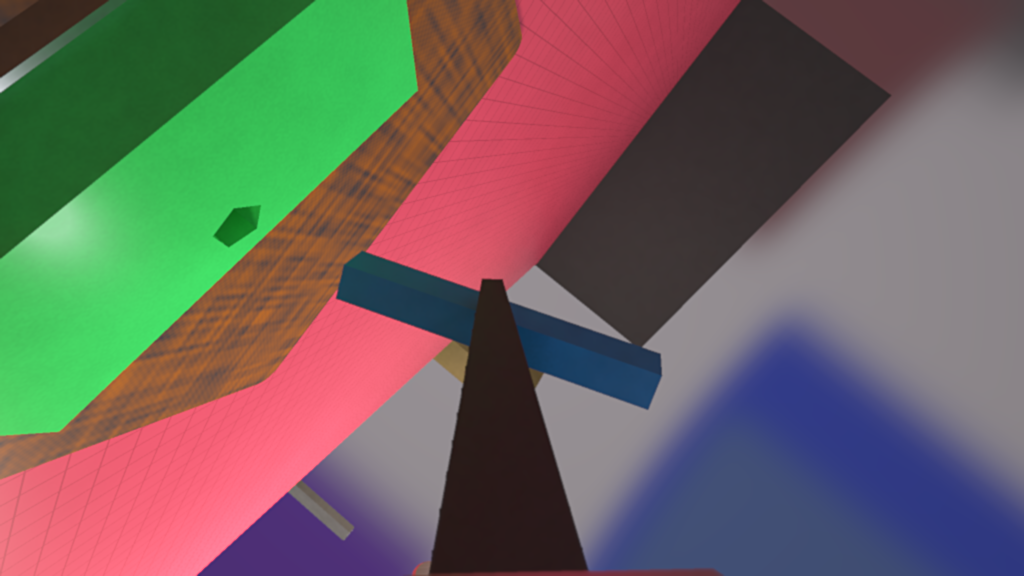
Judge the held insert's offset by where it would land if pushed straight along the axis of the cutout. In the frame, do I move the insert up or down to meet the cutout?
down
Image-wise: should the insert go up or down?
Down
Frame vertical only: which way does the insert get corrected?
Toward the bottom
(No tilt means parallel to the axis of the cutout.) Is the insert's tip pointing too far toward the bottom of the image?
Yes
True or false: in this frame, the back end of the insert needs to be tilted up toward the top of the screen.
False
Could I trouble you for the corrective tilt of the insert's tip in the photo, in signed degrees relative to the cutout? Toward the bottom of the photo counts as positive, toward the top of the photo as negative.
-19°
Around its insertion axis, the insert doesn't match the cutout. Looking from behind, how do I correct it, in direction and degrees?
Clockwise by 10°
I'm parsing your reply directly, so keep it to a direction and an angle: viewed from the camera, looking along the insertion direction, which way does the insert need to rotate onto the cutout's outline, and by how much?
clockwise 10°
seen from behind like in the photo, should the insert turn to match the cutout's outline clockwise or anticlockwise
clockwise
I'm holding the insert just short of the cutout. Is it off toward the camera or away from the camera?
It's off toward the camera.
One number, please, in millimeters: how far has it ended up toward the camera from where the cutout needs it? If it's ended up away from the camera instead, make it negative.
+4 mm
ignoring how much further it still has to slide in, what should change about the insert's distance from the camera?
make it farther
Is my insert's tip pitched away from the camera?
Yes.
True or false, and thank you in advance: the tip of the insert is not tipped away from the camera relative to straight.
False
